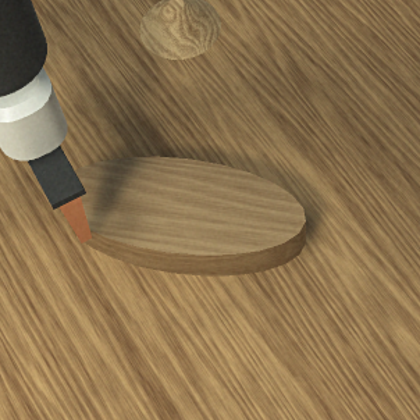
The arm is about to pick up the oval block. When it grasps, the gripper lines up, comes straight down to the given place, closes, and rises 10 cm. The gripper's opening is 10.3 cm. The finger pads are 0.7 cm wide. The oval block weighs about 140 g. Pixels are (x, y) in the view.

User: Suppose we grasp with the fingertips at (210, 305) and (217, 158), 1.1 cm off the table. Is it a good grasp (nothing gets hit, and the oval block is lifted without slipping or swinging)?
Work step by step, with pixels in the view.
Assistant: Way in: clear.
The fingers overlap it by 1.9 cm from their tips.
Width at the pads: 6.3 cm
Once gripped, the pads press on it about 5° from head-on.
Weight: about 140 g
Center of mass: (181, 215), 2.0 cm horizontally from the middle of where it's gripped
The pads can hold that.
Answer: Yes
